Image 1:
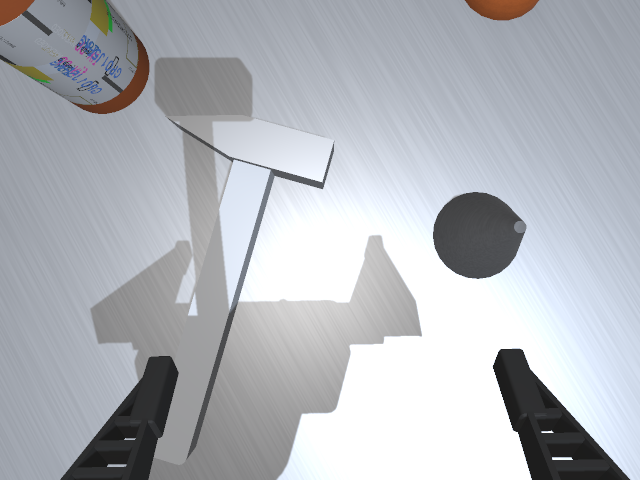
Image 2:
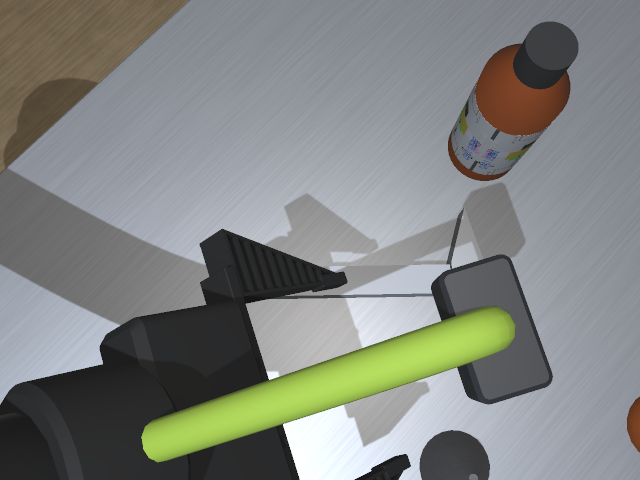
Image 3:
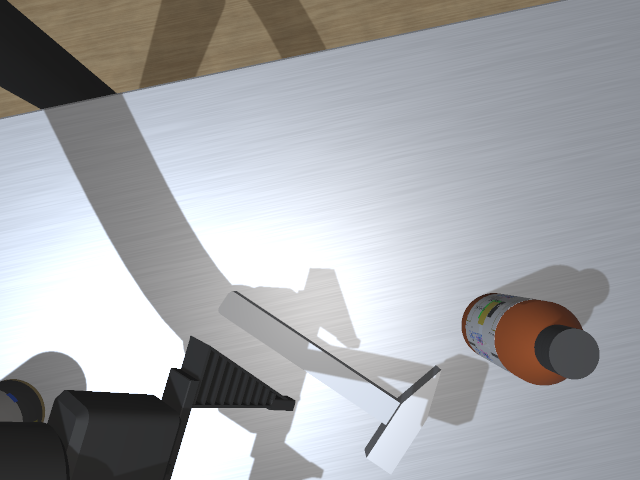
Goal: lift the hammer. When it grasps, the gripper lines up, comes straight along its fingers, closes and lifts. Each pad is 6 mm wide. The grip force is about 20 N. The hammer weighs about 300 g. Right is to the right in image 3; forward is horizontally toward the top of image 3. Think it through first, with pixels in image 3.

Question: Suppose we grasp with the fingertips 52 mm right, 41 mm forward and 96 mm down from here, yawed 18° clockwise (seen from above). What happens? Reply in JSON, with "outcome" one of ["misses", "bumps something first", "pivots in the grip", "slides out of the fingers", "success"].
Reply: Open fingertips: (311, 433) and (379, 333)
Their height above the table: 23 mm
Way in: clear.
Between the pads: nothing. They close 6 mm to the side of it.
Answer: {"outcome": "misses"}
